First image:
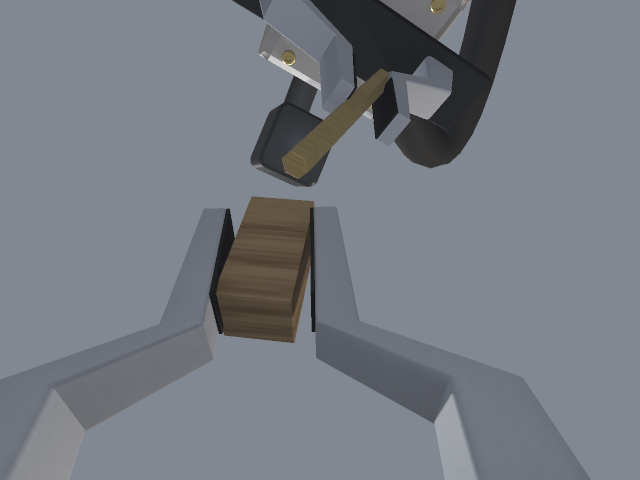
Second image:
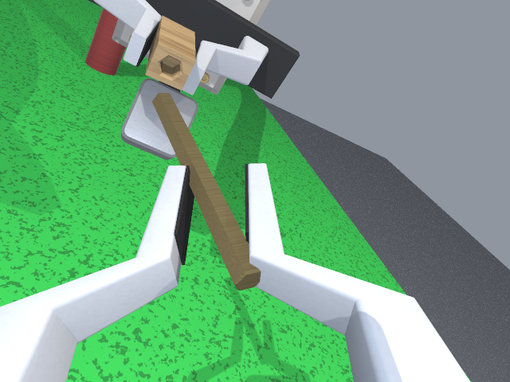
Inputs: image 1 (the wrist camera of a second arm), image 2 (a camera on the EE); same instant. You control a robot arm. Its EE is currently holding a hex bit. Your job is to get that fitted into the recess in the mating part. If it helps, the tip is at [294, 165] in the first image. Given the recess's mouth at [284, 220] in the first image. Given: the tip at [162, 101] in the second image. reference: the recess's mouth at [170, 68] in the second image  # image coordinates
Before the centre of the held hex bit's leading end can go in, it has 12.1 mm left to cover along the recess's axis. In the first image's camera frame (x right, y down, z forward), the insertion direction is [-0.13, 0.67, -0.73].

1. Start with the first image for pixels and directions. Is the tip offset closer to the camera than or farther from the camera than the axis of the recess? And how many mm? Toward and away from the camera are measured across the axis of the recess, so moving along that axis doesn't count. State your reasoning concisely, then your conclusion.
The first image: tip at [294, 165], recess at [284, 220]
The second image: tip at [162, 101], recess at [170, 68]
Let g be the gap along the axis, d the offset away from the first image's camera, and s the offset to the right in the first image
s ≈ -1.2 mm
In the first image it looks 11.4 mm out along the axis: 0.67 g - 0.75 d - 0.01 s = 11.4
In the second image it looks 9.2 mm out along the axis: 0.43 g - 0.9 d + 0.03 s = 9.2
Solving: g = 11.8 mm, d = -4.6 mm
=> Closer, 4.6 mm

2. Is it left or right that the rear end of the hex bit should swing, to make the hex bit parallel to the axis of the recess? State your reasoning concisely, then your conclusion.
Tip at [294, 165]
50 mm back along its center line: [369, 92]
If it were straight, that would be at [324, 68]
The difference has a component of 49.8 px right
At about 3.51 px/mm, that's 49.8 / 3.51 = 14.2 mm
Its rear end leans asin(14.2 / 50) = 16° that way, so its tip points left
=> Left

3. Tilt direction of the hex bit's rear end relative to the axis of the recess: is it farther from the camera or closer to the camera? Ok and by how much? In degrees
Farther, 2 degrees

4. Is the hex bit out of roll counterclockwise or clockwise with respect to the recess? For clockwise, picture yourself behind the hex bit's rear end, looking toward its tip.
Counterclockwise
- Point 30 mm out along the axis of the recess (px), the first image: [307, 140]
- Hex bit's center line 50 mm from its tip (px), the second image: [224, 227]
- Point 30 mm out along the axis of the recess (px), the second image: [166, 122]
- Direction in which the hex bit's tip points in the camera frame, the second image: [-0.40, -0.66, 0.63]
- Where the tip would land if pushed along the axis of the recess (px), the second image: [164, 81]
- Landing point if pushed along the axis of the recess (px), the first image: [283, 201]
